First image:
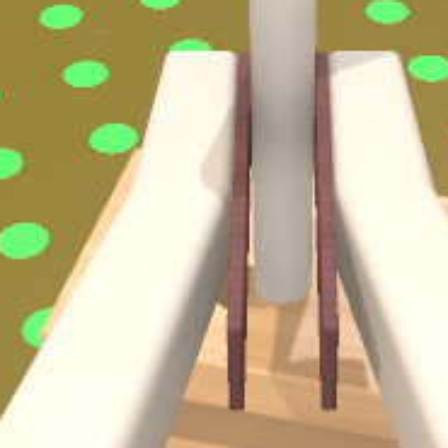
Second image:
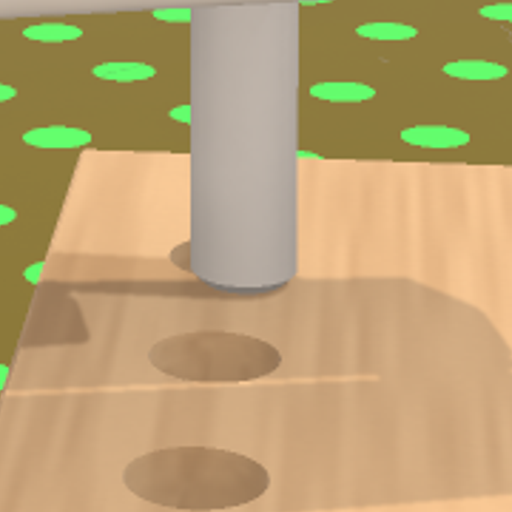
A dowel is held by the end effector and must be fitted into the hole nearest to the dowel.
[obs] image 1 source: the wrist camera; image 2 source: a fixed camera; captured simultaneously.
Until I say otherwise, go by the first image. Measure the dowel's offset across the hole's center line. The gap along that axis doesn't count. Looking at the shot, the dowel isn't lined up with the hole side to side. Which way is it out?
Right
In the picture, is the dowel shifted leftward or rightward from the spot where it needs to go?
It's shifted rightward.
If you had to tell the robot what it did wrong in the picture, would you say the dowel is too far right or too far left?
I'd say it's too far right.
